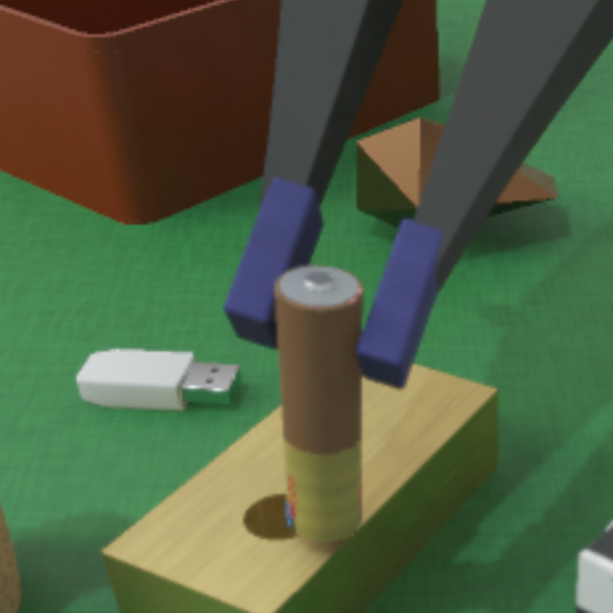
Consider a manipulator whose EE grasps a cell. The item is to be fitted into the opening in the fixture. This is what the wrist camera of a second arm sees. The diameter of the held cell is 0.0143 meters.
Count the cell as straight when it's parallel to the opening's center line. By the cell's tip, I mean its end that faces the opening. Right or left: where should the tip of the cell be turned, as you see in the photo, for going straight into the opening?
right

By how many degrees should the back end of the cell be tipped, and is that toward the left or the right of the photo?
4.6°, toward the left.

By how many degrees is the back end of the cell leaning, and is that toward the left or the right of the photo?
4.6°, toward the right.

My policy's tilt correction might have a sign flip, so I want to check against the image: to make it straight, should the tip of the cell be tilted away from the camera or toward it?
The tip should be tilted toward the camera.

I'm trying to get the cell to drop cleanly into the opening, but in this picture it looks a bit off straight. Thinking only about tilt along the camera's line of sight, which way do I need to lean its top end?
Away from the camera

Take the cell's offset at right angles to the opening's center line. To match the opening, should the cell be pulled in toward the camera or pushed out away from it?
Pushed out

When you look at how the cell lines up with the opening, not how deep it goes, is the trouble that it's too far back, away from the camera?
No

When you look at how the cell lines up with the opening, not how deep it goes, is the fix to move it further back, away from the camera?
Yes

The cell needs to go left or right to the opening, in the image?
Left
